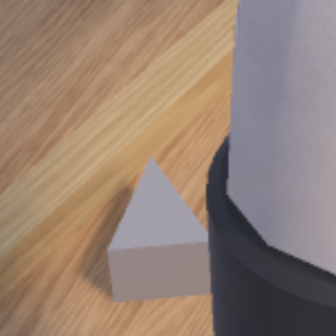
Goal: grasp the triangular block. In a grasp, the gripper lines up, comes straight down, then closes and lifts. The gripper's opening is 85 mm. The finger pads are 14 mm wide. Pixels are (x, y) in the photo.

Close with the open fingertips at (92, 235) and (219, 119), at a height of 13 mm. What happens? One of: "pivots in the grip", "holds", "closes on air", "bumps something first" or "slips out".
slips out
